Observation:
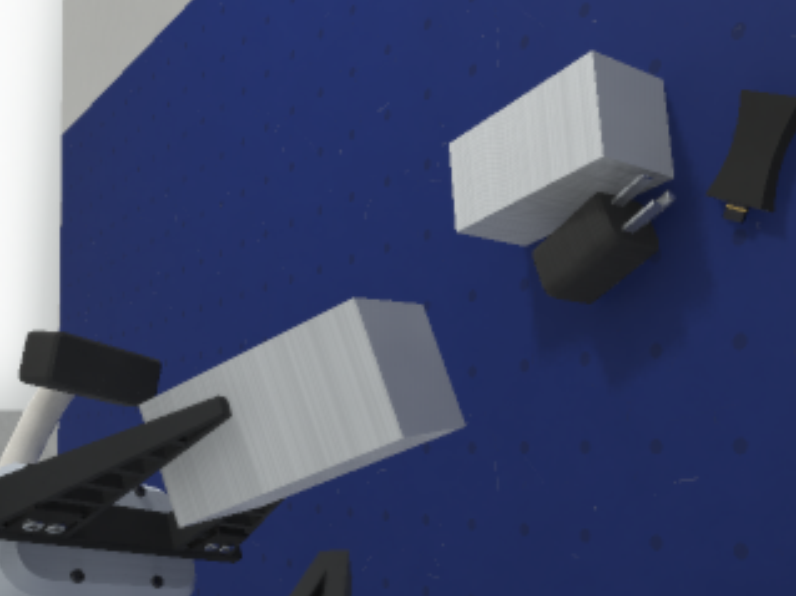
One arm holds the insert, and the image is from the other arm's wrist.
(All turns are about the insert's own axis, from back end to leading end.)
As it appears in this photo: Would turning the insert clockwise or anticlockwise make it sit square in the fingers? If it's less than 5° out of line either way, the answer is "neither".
Clockwise
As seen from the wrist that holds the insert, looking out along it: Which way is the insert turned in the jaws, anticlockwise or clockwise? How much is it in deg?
17° clockwise
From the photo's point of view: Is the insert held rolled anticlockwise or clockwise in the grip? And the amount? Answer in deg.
17° anticlockwise
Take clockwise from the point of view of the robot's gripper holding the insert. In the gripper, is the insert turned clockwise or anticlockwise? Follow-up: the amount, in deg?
17° clockwise
